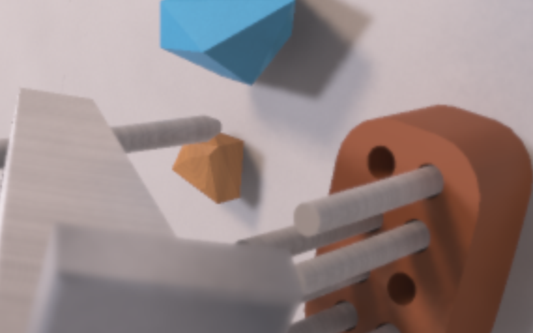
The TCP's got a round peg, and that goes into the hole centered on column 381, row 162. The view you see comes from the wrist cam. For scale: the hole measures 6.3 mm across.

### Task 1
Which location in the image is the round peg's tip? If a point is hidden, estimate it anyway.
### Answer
[217, 126]
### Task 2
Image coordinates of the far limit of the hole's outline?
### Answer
[367, 165]
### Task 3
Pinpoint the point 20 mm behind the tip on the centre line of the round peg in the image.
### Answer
[127, 138]
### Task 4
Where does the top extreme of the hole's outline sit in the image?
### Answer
[377, 145]
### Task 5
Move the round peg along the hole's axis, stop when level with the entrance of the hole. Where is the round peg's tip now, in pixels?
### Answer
[266, 118]
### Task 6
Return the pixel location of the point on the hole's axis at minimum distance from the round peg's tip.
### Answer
[334, 175]
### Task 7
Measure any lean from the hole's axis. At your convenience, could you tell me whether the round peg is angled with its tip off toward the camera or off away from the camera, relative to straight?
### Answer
Toward
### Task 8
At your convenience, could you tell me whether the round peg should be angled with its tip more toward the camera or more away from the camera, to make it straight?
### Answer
Away
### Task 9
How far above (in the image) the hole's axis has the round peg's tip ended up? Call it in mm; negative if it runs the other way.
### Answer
+12.8
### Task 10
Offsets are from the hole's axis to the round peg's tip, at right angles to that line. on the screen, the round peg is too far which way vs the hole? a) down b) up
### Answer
b
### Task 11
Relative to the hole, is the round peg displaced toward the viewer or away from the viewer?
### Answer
Away from the viewer
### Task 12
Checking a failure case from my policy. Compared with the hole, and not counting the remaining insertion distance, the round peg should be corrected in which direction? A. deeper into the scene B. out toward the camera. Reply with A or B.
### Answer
B
